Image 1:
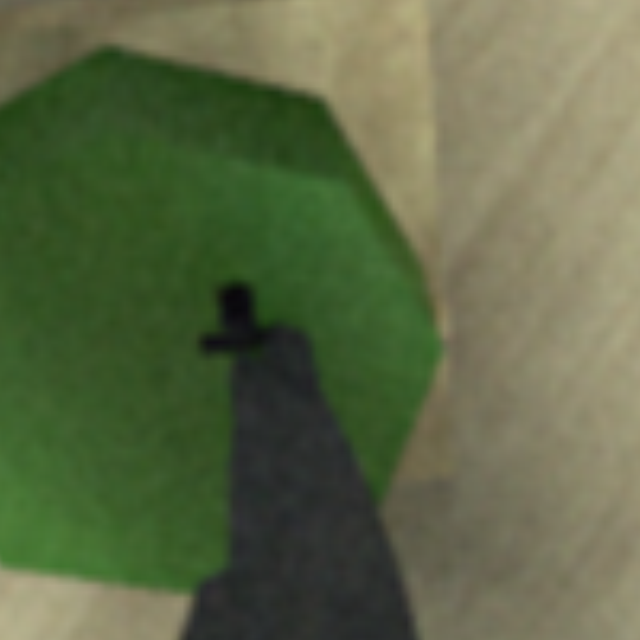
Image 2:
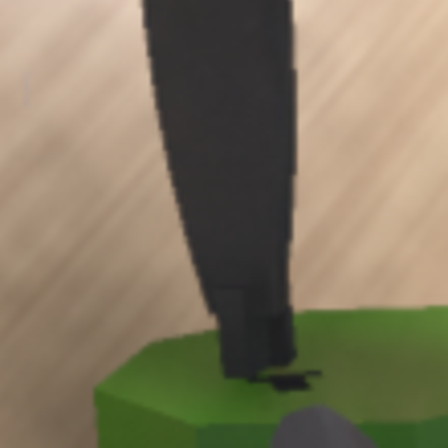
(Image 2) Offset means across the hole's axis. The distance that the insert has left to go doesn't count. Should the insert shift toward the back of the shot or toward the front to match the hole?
Toward the front

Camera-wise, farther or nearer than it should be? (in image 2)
Farther

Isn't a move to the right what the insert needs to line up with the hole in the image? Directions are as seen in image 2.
Yes
